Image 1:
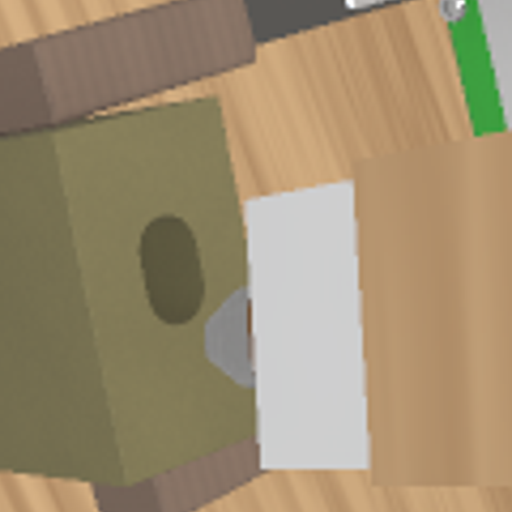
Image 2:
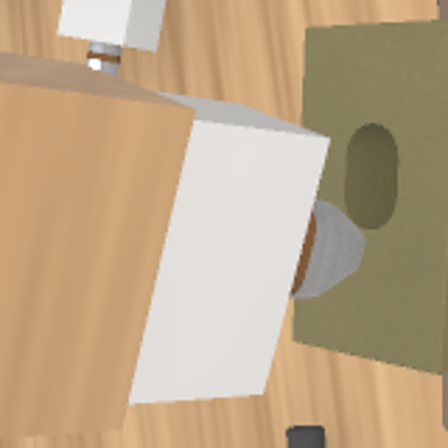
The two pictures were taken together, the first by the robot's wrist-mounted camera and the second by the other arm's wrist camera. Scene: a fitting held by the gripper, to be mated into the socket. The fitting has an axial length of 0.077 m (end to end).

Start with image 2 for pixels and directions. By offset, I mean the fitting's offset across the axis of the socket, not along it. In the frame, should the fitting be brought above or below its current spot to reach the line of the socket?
Above

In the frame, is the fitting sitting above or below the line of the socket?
Below

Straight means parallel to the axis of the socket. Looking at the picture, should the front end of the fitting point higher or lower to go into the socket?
higher

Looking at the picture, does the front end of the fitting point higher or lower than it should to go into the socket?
lower

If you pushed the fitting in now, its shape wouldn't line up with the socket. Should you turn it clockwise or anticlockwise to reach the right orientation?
Turn it anticlockwise.
